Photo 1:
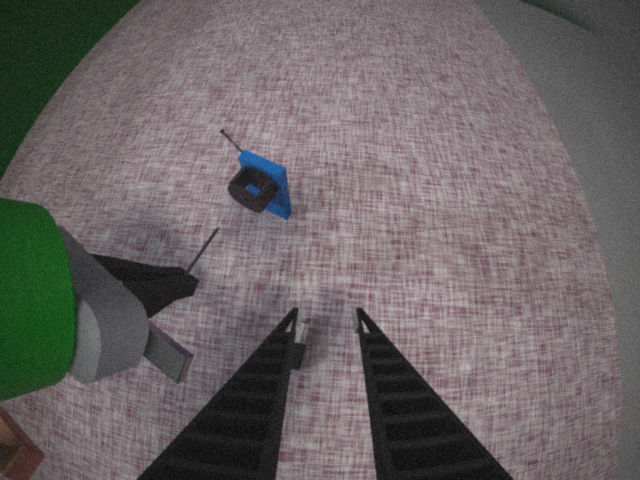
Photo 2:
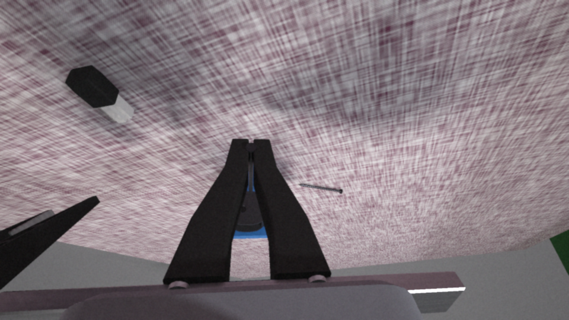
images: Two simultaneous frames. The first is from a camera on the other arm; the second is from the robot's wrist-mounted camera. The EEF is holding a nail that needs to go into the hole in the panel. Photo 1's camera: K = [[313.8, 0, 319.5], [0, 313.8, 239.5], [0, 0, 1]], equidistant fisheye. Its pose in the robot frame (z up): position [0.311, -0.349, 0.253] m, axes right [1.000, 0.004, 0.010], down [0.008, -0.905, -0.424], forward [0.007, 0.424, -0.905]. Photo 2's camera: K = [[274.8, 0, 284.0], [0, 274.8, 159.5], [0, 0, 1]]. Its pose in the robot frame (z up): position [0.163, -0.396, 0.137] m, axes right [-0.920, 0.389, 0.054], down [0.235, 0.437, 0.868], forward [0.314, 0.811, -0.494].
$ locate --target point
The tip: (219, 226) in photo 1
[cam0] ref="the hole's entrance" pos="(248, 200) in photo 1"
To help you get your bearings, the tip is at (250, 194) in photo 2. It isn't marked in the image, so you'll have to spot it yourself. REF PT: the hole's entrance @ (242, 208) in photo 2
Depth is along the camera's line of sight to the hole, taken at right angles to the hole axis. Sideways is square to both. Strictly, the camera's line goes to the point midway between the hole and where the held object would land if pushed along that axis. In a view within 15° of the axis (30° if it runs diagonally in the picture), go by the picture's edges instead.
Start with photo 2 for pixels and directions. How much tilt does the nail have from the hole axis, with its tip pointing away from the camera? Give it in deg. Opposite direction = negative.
-2
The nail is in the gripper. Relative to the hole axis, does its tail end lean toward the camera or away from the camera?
Away
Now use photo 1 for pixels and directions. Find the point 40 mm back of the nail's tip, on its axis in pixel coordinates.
(185, 274)
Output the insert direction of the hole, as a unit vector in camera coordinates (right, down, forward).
[0.50, -0.78, 0.37]
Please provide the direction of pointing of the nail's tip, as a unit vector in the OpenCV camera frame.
[0.49, -0.80, 0.35]
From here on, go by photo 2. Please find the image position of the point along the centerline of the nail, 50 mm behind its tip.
(251, 151)
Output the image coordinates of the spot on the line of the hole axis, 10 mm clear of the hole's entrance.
(242, 203)
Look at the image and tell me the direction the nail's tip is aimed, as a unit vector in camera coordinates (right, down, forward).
[-0.11, 0.52, 0.85]
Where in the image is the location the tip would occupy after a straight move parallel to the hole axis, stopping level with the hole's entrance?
(250, 208)
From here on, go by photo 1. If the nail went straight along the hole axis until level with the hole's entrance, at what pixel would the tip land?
(241, 197)
